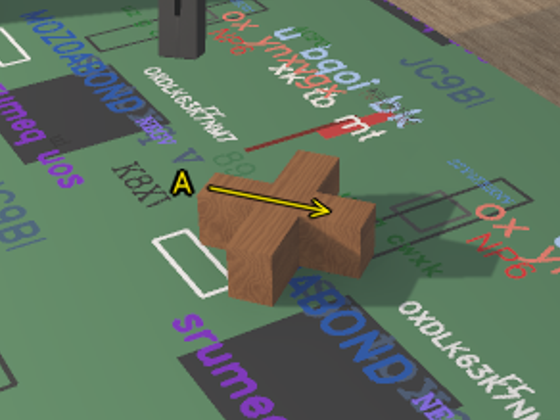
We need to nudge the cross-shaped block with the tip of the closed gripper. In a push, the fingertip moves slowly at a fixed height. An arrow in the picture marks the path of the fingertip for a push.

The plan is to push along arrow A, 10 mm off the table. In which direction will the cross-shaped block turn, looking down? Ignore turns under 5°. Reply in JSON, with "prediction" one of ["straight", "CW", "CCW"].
{"prediction": "CW"}
